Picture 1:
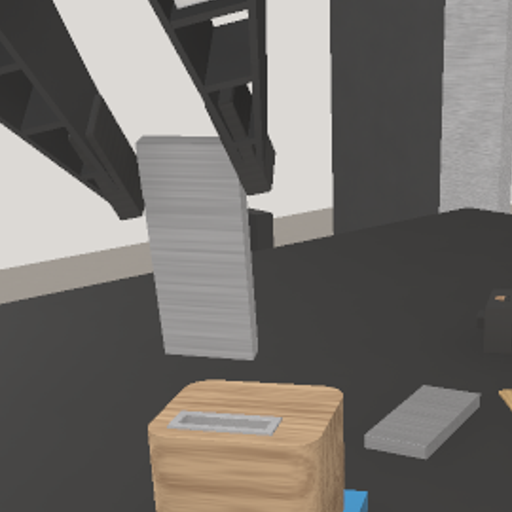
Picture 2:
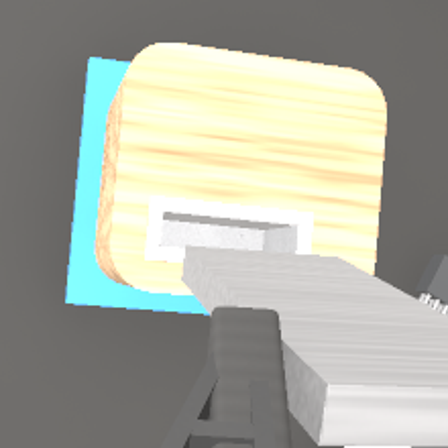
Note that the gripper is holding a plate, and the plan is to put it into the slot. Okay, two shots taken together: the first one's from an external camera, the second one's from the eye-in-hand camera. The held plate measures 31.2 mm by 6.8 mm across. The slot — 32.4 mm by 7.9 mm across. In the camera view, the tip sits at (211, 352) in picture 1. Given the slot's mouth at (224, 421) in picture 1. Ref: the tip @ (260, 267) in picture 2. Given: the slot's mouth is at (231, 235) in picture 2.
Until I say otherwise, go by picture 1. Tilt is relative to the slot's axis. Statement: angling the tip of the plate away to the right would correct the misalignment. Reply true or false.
false
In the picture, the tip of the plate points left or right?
right
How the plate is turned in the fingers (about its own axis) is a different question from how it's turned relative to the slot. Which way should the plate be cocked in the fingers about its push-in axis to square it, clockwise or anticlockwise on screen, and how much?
anticlockwise, 2°
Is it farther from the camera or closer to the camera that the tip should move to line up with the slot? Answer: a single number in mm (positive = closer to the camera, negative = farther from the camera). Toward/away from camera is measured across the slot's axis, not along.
-6.6
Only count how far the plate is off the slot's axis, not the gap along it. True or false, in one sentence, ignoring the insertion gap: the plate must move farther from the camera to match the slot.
True, it must move farther from the camera.
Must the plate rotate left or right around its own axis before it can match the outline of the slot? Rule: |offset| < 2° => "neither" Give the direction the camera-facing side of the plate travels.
neither
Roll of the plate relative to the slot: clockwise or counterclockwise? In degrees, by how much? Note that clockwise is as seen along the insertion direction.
Counterclockwise, 1°
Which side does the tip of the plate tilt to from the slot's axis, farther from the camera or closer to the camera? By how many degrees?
Farther, 12°
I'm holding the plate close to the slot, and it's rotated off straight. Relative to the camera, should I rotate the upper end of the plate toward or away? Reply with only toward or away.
away
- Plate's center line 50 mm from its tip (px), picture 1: (196, 213)
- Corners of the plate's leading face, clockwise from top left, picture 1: (171, 344), (258, 350), (253, 360), (165, 354)
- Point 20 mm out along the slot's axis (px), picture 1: (221, 368)
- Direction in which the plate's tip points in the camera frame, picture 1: [0.07, 0.81, 0.59]
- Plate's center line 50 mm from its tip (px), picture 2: (368, 349)
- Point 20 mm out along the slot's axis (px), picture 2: (254, 232)
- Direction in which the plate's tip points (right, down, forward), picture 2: [-0.22, -0.19, 0.96]
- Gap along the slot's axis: 28.6 mm
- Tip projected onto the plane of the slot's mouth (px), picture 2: (226, 266)
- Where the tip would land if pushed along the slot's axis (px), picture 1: (217, 429)
